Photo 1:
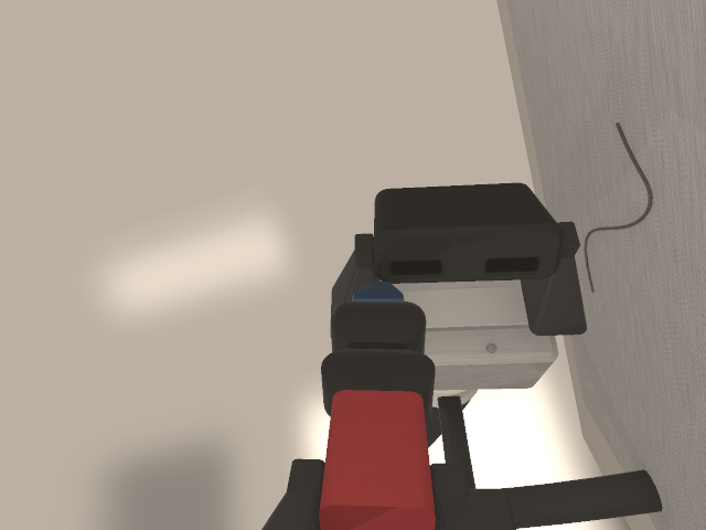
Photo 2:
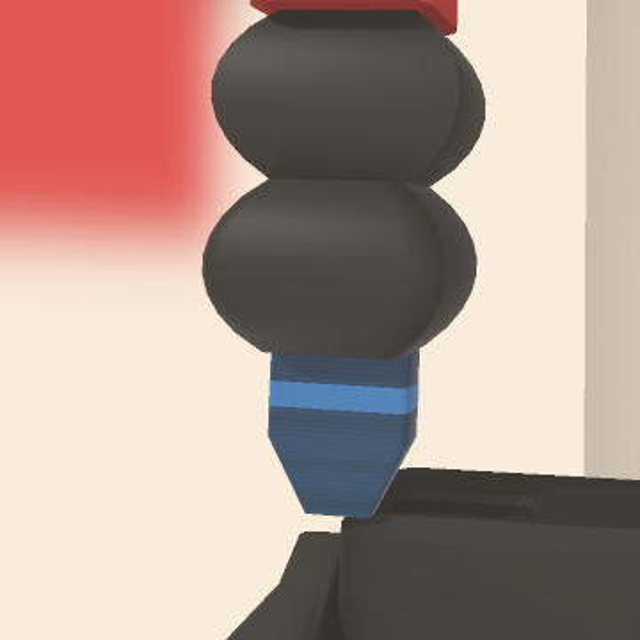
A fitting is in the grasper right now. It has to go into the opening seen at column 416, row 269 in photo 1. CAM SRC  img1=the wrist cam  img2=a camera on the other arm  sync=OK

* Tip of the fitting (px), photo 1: (378, 284)
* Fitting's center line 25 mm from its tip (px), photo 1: (378, 324)
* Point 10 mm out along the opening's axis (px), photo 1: (418, 283)
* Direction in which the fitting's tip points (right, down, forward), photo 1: [0.05, -0.50, 0.86]
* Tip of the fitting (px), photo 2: (339, 512)
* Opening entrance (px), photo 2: (461, 503)
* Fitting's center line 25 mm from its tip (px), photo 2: (347, 315)
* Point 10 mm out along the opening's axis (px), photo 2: (464, 428)
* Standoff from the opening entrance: 0.2 mm
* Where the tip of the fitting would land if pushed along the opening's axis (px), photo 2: (339, 513)
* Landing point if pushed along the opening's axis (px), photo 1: (378, 284)

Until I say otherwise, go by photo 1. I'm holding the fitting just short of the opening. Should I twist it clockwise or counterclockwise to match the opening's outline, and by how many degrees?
Counterclockwise, 3 degrees.

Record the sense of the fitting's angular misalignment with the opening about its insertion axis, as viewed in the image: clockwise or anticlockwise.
clockwise

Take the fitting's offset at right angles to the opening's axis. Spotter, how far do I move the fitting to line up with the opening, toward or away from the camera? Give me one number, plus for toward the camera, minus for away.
+5.5 mm

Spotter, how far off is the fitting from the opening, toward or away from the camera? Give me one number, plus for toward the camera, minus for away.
-5.5 mm

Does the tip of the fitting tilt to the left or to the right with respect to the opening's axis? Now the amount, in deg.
0 degrees

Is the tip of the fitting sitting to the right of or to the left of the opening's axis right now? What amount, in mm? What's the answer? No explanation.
Left, 14.6 mm

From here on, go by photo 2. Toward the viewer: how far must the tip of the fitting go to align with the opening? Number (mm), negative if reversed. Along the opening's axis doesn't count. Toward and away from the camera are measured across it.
-1.7

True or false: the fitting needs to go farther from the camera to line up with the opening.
True

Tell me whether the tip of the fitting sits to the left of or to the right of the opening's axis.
Left
